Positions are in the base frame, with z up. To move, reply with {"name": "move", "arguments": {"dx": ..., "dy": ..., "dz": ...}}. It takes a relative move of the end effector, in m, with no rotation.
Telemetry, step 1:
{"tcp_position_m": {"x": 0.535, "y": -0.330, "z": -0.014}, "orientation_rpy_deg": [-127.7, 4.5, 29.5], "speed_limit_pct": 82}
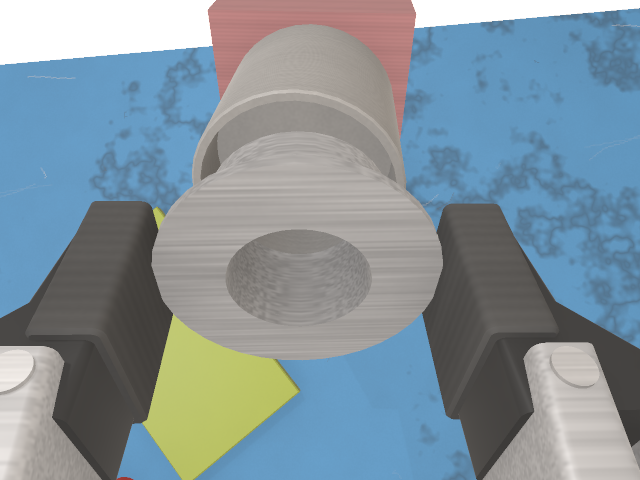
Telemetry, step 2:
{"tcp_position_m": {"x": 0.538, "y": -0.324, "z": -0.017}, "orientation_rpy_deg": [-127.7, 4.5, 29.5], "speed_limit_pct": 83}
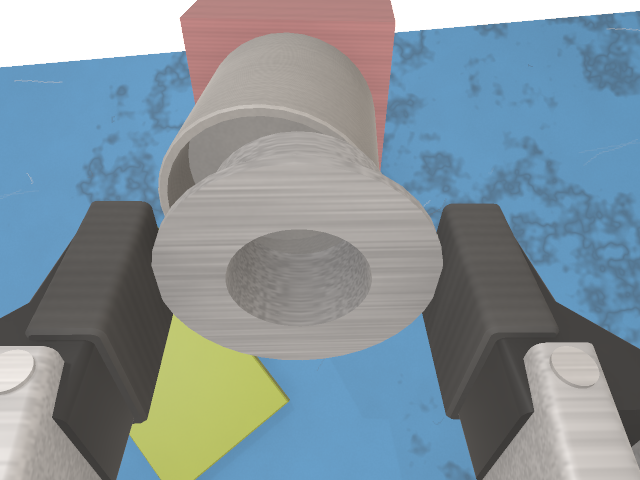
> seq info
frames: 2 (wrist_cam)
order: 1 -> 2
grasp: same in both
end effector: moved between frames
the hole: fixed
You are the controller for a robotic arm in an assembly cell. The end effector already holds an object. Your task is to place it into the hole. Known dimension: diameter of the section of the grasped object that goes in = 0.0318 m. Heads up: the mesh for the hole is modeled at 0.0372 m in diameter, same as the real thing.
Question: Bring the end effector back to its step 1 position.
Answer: {"name": "move", "arguments": {"dx": -0.003, "dy": -0.006, "dz": 0.003}}
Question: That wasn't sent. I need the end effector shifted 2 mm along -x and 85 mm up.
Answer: {"name": "move", "arguments": {"dx": -0.002, "dy": 0.000, "dz": 0.085}}
